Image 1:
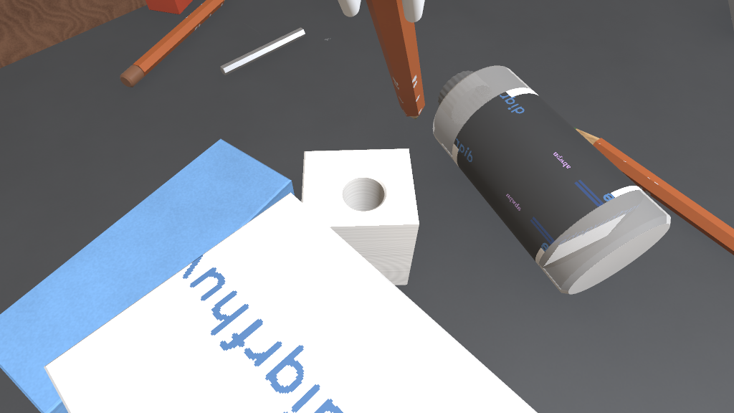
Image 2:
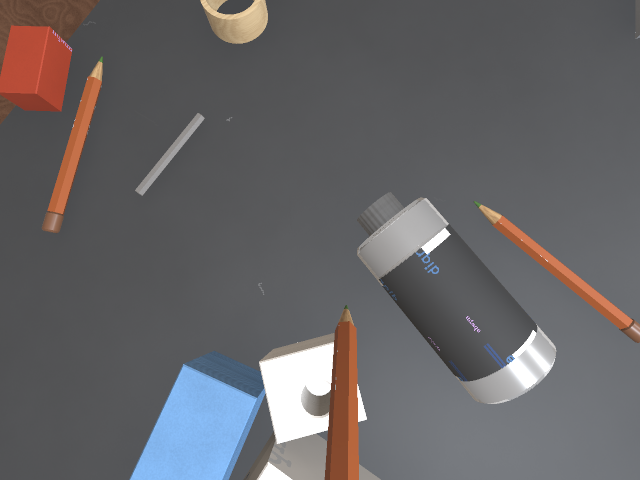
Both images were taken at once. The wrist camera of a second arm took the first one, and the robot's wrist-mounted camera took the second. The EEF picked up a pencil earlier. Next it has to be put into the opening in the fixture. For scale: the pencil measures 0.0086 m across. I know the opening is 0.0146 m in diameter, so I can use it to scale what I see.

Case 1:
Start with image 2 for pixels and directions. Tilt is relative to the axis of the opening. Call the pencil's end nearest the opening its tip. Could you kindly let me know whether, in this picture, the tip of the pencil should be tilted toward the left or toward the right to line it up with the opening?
The tip should be tilted toward the left.

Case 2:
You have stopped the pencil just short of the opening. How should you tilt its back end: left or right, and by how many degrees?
Right, 4°

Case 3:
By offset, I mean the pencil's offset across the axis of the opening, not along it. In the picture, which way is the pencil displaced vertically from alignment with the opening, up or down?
Up

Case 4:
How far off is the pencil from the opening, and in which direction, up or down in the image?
38.4 mm up

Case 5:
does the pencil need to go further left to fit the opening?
yes

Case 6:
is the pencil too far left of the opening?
no

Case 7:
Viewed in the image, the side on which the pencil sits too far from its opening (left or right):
Right

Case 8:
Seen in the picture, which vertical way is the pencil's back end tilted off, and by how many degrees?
Down, 34°

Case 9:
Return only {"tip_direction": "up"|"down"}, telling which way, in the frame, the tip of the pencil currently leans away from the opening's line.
{"tip_direction": "up"}
